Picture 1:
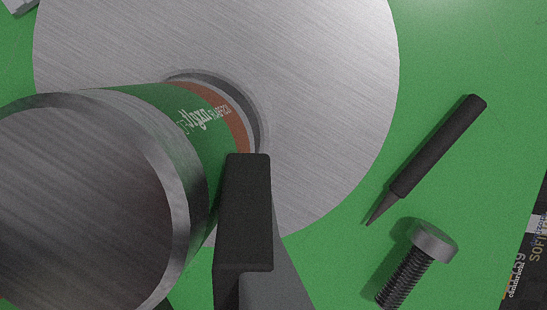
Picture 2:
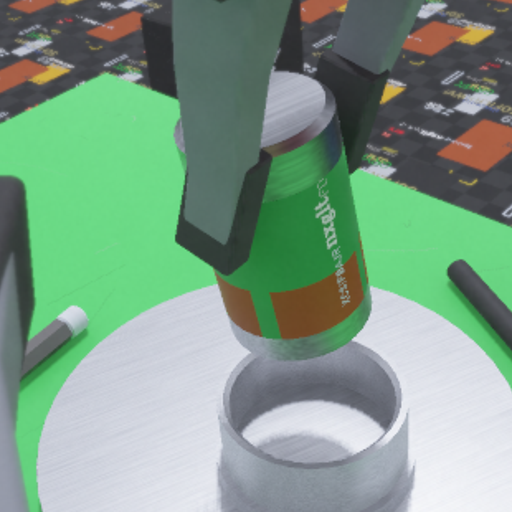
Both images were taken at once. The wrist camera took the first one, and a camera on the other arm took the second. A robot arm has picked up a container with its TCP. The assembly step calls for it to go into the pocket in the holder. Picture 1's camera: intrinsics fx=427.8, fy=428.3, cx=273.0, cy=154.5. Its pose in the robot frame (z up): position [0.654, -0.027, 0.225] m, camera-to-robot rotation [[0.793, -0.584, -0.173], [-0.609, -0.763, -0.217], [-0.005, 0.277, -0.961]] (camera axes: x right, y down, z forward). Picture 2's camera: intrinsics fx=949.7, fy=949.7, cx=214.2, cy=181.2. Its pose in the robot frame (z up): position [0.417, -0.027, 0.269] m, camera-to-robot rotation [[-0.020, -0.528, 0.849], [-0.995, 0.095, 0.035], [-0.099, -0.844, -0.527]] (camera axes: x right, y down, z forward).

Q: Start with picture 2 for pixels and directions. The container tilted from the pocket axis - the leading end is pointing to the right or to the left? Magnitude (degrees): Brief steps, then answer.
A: Leading end at [301, 313]
50 mm back along its center line: [264, 162]
If it were straight, that would be at [290, 153]
The difference has a component of 26.7 px to the left
At about 4.17 px/mm, that's 26.7 / 4.17 = 6.4 mm
Its tail end leans asin(6.4 / 50) = 7° that way, so its leading end points to the right
Answer: right, 7°
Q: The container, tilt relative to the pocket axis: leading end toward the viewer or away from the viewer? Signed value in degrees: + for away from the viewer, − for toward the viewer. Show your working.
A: Leading end at [301, 313]
50 mm back along its center line: [264, 162]
If it were straight, that would be at [290, 153]
The difference has a component of 5.0 px toward the viewer
At about 2.13 px/mm, that's 5.0 / 2.13 = 2.3 mm
Its tail end leans asin(2.3 / 50) = 3° that way, so its leading end points away from the viewer
Answer: 3
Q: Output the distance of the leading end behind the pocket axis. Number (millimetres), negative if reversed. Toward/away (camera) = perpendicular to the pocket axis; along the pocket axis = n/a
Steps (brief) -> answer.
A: Picture 2: leading end at [301, 313], pocket at [311, 393]
Picture 1: leading end at [192, 145], pocket at [194, 139]
Let g be the gap along the axis, d the offset away from picture 2's camera, and s the offset to the right in picture 2
s ≈ -1.3 mm
In picture 2 it looks 21.0 mm out along the axis: 0.71 g + 0.7 d = 21.0
In picture 1 it looks 2.0 mm out along the axis: 0.3 g - 0.91 d + 0.29 s = 2.0
Solving: g = 24.3 mm, d = 5.4 mm
Answer: 5.4
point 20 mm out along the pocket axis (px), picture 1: [183, 155]
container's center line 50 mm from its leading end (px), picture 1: [110, 193]
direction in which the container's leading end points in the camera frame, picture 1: [0.12, -0.20, 0.97]
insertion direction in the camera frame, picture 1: [0.00, -0.28, 0.96]
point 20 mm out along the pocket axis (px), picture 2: [308, 338]
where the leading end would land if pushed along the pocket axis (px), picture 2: [305, 379]
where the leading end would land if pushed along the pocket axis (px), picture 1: [205, 127]
